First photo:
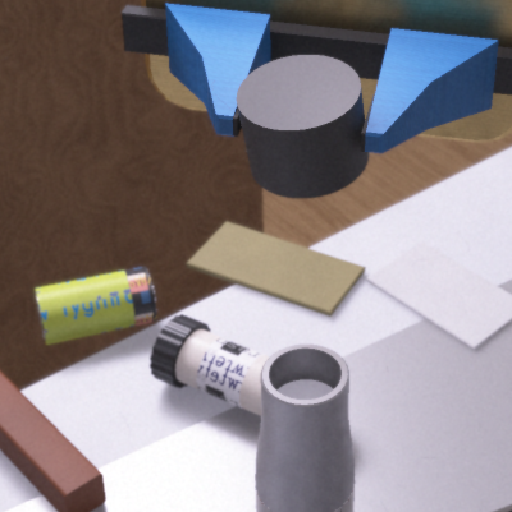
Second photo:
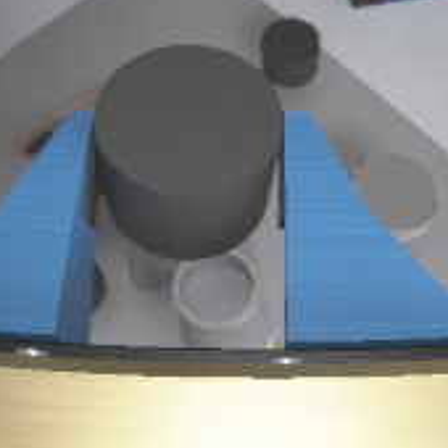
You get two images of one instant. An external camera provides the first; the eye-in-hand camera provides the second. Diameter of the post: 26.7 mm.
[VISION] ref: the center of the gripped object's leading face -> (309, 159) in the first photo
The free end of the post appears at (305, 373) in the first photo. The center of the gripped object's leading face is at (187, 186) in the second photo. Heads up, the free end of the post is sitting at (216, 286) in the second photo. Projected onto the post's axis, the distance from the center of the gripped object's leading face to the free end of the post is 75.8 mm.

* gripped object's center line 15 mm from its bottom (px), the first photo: (302, 115)
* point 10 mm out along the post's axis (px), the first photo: (305, 349)
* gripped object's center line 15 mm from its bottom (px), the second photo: (188, 142)
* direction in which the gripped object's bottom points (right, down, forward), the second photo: [-0.11, 0.60, 0.79]
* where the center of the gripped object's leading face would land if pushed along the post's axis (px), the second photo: (215, 300)
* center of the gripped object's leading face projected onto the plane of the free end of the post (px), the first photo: (308, 363)
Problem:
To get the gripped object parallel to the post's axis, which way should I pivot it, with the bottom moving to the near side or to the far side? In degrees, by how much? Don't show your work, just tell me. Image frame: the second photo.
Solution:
4.5° to the far side
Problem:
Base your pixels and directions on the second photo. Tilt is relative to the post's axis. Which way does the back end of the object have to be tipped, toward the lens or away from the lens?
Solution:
Toward the lens
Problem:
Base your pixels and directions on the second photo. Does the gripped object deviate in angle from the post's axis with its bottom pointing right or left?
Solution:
left
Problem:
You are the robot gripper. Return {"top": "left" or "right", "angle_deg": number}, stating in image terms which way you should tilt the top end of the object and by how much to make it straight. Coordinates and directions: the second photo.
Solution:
{"top": "left", "angle_deg": 7.5}
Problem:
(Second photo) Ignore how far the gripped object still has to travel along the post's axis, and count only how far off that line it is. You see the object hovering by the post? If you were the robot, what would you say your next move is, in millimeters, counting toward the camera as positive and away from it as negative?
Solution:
-4.2 mm
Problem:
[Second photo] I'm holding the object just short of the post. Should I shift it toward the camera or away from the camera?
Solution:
I should shift it away from the camera.
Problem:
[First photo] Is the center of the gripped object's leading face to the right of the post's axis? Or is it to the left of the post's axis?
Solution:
right
